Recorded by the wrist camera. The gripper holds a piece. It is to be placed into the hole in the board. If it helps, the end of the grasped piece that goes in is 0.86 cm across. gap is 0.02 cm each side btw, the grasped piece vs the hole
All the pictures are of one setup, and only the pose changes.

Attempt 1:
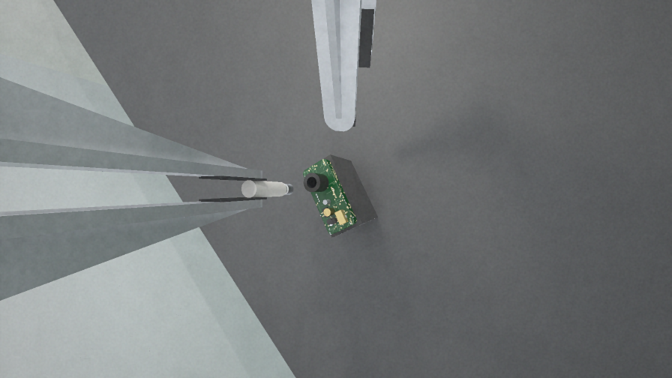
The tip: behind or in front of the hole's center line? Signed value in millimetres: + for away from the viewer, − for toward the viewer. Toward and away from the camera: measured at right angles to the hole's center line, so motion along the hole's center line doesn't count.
20.5

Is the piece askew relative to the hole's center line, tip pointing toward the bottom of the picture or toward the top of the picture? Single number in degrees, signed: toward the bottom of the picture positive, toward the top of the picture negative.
0.6
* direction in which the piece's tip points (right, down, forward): [0.28, 0.01, 0.96]

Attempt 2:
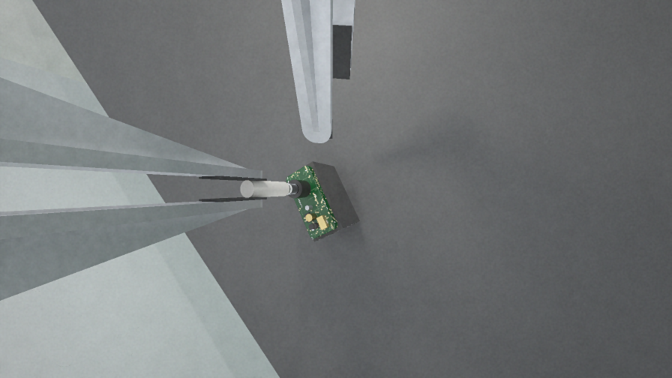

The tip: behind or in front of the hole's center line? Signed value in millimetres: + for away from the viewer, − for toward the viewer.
0.0

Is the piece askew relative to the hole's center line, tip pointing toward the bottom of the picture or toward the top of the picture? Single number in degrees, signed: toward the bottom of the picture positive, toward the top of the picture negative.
0.0
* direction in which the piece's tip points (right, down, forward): [0.38, 0.00, 0.92]

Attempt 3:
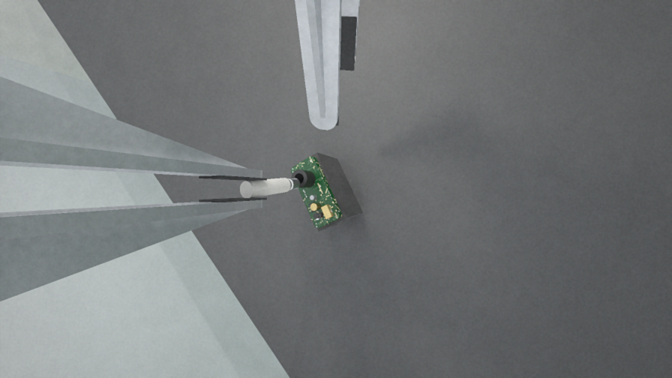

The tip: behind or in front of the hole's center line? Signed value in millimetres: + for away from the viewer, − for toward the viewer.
-0.3

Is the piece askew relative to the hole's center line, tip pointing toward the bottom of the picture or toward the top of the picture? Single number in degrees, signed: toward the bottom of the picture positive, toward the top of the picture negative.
-5.6
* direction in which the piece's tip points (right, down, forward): [0.43, -0.10, 0.90]
